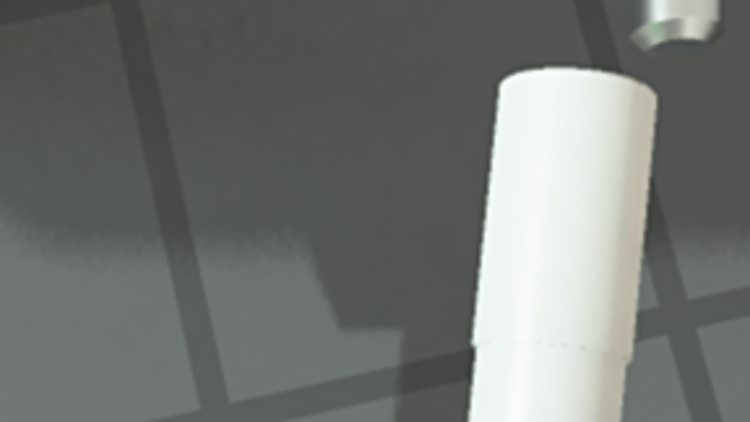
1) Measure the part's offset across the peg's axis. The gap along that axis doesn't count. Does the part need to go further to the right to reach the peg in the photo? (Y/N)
Y

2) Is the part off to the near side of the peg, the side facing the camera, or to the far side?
far

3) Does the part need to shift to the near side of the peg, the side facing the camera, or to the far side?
near

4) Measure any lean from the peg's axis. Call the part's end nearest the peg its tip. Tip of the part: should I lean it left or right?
Left.

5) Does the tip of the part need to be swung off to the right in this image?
No.

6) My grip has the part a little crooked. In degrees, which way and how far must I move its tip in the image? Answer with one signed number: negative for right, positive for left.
8°

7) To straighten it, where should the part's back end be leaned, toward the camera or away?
It should be leaned toward the camera.

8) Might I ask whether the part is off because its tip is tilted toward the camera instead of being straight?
Yes
